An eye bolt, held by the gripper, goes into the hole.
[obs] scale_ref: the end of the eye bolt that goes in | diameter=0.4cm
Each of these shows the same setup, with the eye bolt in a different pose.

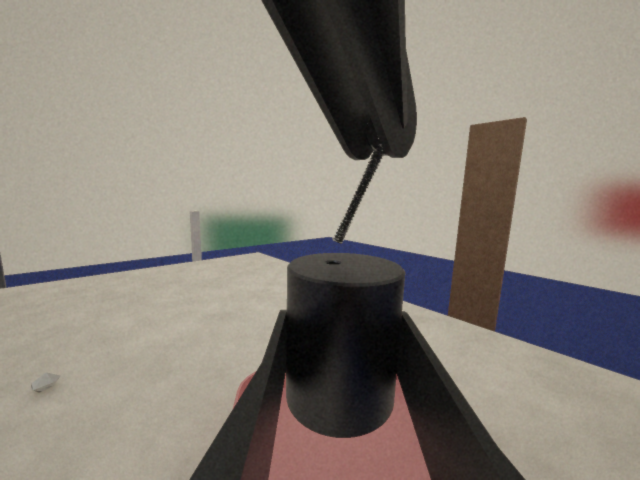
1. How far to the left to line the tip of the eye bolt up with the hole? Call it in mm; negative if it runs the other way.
1.1
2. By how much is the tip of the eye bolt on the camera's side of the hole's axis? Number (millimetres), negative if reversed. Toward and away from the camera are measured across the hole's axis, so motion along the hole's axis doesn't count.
-5.8
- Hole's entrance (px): [333, 262]

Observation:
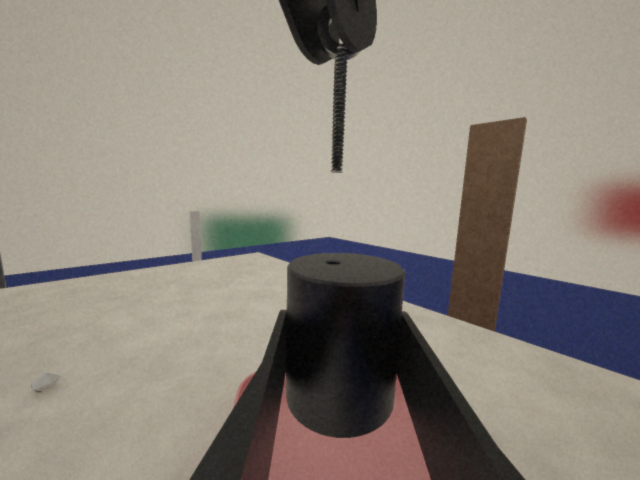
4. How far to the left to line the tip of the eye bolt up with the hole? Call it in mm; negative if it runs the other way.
0.0
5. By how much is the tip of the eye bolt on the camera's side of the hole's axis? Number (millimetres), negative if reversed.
0.0
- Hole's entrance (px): [333, 262]

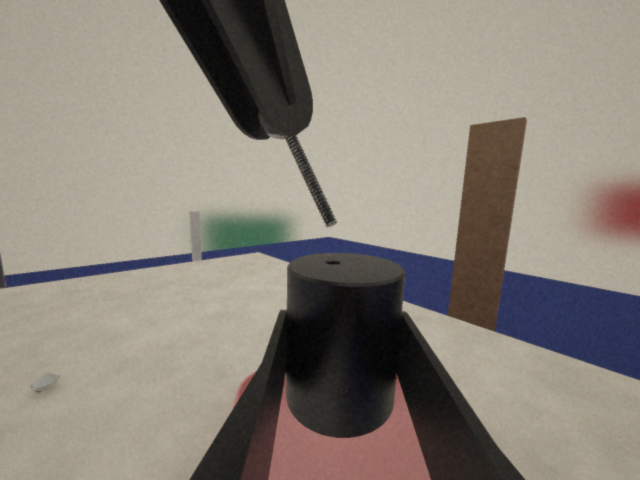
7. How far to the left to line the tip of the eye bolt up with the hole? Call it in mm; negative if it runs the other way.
-0.8
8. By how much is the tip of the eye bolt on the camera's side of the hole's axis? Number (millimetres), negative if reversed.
5.0
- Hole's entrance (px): [333, 262]
